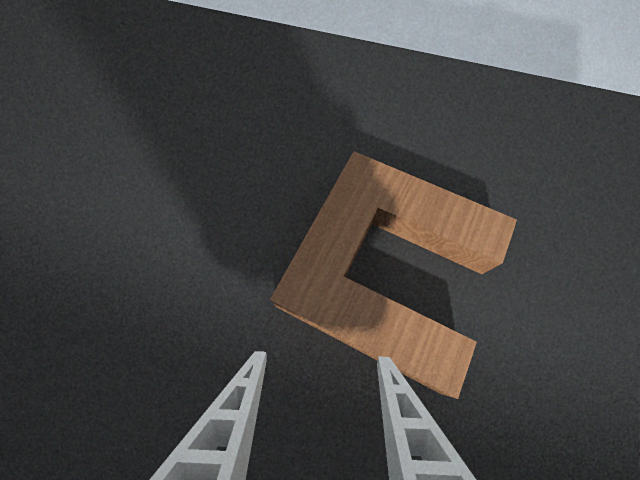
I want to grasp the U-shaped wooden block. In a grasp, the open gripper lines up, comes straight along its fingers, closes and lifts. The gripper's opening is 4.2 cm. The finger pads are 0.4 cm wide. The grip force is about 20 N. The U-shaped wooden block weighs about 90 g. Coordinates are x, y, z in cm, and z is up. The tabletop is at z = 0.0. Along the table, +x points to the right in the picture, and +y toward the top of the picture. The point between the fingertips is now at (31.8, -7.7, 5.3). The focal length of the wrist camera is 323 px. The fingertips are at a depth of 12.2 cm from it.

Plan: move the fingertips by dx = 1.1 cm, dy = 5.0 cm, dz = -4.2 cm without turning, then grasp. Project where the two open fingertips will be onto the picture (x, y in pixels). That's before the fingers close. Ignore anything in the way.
(304, 260) and (380, 263)

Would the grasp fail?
Yes.

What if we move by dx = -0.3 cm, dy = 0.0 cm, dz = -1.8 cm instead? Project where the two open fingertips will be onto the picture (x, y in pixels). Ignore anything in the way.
(266, 356) and (364, 360)

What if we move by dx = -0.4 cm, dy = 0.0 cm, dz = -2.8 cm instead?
(267, 356) and (359, 360)

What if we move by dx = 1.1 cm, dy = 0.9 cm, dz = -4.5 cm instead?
(302, 339) and (383, 342)
